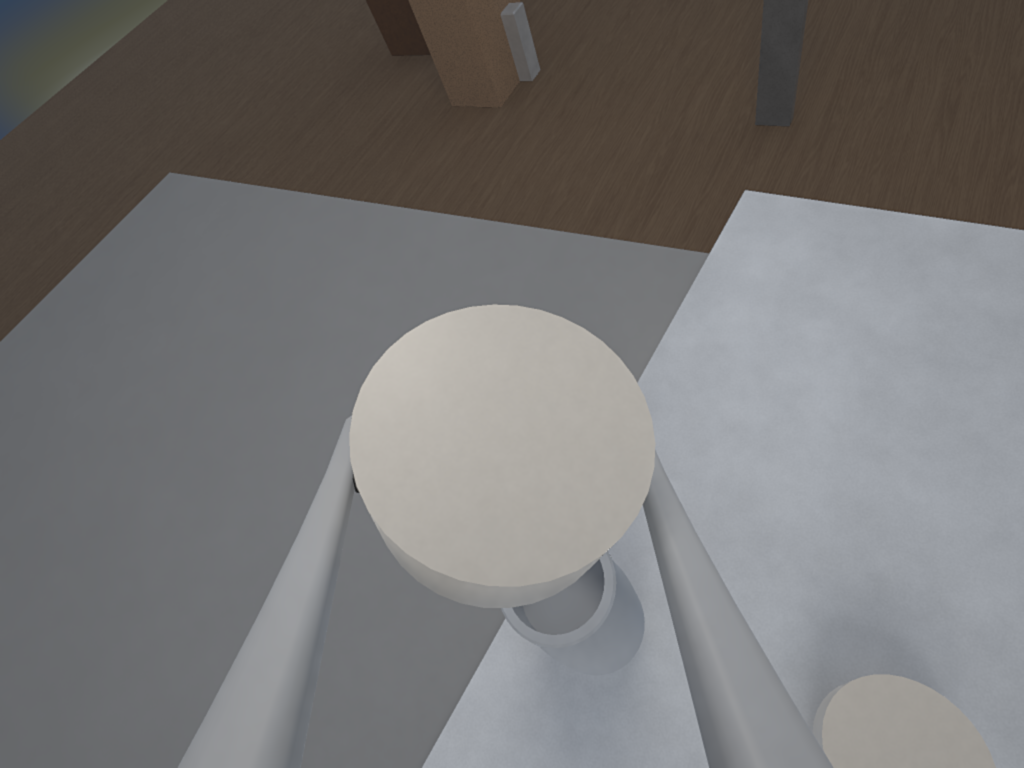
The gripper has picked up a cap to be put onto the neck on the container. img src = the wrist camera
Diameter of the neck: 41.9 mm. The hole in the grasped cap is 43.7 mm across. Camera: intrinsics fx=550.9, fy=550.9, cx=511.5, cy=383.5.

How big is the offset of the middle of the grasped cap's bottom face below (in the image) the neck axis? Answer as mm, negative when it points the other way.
2

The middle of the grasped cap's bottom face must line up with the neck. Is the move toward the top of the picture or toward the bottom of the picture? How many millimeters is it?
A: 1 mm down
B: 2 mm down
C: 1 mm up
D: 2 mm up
D

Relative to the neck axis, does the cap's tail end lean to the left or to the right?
right

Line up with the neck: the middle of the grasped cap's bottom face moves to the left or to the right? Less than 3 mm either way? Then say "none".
left

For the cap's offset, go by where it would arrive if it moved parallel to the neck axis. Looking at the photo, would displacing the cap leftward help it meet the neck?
Yes

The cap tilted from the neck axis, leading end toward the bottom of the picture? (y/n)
no

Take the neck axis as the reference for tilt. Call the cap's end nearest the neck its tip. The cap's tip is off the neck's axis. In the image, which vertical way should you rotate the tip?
Down

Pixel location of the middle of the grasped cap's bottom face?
[497, 476]

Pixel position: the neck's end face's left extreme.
[498, 584]

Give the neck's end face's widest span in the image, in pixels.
122 px

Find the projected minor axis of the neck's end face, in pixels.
114 px

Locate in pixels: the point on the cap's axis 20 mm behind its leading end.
[504, 434]

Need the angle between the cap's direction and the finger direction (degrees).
71°

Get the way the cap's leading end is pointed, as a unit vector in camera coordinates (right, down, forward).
[-0.08, 0.49, 0.87]

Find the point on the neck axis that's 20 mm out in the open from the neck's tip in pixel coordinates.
[539, 565]

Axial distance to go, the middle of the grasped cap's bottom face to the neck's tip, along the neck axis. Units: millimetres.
96 mm

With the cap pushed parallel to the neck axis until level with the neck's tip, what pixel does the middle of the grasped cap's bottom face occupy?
[587, 584]

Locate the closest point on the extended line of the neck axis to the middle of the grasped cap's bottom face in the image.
[445, 472]
